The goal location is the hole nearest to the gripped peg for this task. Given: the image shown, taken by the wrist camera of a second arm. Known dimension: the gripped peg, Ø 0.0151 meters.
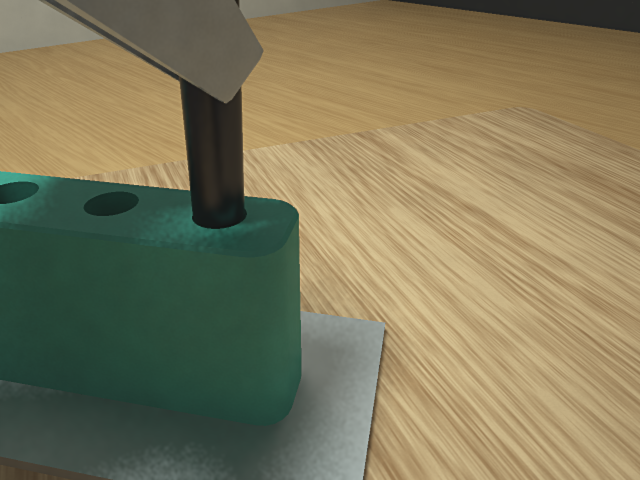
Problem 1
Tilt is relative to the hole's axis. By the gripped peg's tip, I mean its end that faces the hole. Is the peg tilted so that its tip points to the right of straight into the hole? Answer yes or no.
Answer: no
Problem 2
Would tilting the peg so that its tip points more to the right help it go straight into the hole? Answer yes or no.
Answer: yes
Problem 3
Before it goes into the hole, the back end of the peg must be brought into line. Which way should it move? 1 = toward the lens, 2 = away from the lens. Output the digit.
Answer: 2
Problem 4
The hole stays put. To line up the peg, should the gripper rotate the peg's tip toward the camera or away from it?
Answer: Rotate the tip 5.9° toward the camera.
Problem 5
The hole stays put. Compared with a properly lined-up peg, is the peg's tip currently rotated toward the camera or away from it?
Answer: The tip is rotated 5.9° away from the camera.
